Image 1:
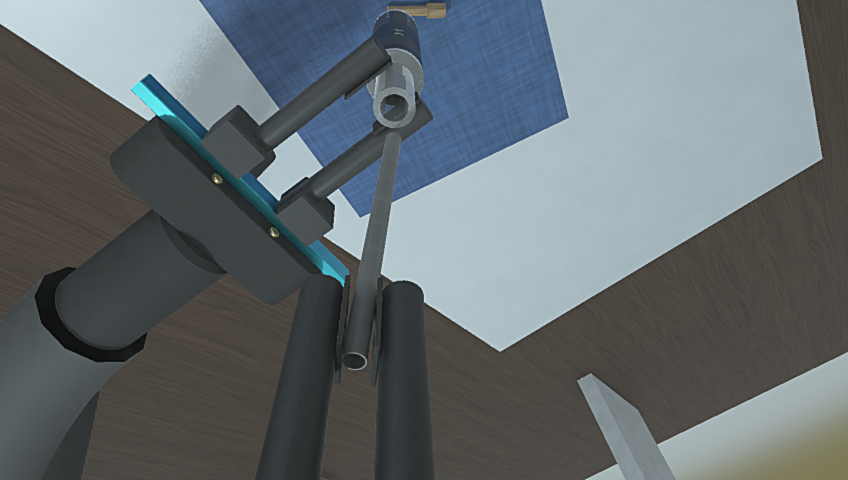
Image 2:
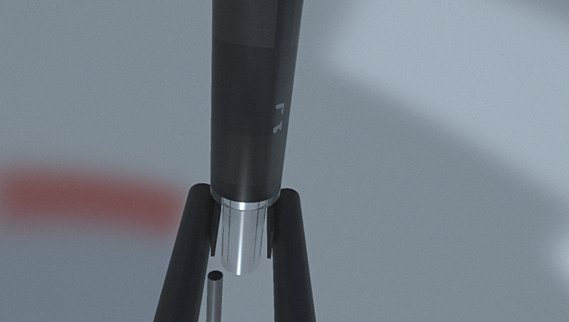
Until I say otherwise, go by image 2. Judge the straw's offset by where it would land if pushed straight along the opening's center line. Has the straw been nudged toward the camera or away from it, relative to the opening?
Toward it
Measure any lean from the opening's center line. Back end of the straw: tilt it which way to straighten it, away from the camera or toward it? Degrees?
Away from the camera, 6°
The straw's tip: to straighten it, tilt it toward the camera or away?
Toward, by 6°.
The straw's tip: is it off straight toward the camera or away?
Away, by 6°.
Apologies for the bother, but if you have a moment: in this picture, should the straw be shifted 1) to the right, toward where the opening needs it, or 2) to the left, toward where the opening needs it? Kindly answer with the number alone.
1
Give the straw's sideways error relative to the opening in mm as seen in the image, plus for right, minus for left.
-10 mm
